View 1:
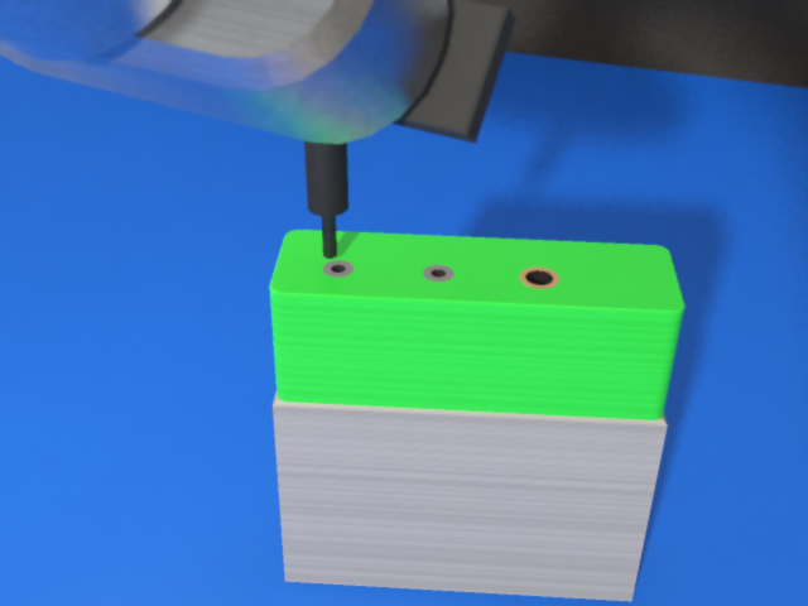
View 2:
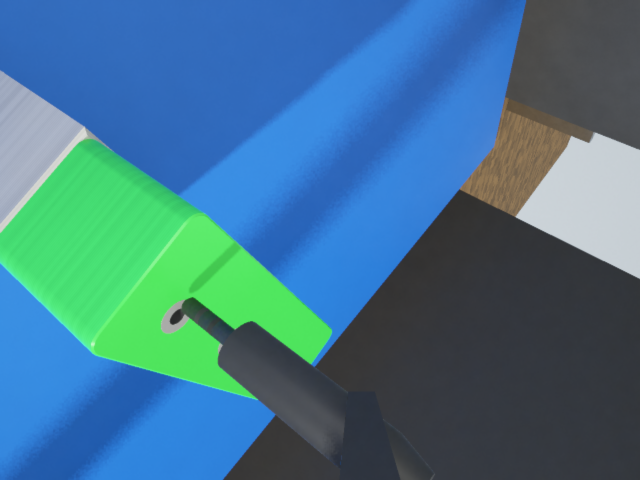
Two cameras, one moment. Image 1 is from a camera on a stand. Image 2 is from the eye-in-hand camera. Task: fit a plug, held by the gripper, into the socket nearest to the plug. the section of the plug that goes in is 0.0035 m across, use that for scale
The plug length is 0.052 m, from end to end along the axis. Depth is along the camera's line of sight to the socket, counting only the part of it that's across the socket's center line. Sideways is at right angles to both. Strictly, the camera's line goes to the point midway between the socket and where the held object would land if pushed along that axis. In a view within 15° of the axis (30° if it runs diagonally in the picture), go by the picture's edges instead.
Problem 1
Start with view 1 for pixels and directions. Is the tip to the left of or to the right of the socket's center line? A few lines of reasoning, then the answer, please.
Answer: Tip at [330, 256], socket at [338, 268]
Gap along the axis ≈ 1.5 mm
Pushed straight in, it lands at [330, 261]
Its miss has a component of 7.9 px to the left
Scale that way ≈ 4.06 px/mm
Offset = 7.9 / 4.06 = 1.9 mm
So: Left
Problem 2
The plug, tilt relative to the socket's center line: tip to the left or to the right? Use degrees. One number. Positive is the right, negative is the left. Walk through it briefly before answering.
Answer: Tip at [330, 256]
30 mm back along its center line: [325, 145]
If it were straight, that would be at [327, 146]
The difference has a component of 1.3 px to the left
At about 4.33 px/mm, that's 1.3 / 4.33 = 0.3 mm
Its tail end leans asin(0.3 / 30) = 1° that way, so its tip points to the right
So: 1
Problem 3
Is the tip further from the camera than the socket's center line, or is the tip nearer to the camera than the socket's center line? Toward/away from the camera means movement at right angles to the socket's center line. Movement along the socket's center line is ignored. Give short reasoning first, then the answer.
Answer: View 1: tip at [330, 256], socket at [338, 268]
View 2: tip at [186, 303], socket at [177, 316]
Let g be the gap along the axis, d the offset away from view 1's camera, and s the offset to the right in view 1
s ≈ -2.0 mm
In view 1 it looks 3.1 mm out along the axis: 0.84 g + 0.54 d = 3.1
In view 2 it looks -2.9 mm across the axis (down is positive): -0.97 d - 0.26 s = -2.9
Solving: g = 1.4 mm, d = 3.5 mm
So: Further
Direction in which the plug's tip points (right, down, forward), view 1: [-0.01, 0.83, 0.56]
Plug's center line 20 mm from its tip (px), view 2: [262, 364]
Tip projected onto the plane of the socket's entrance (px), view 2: [181, 299]
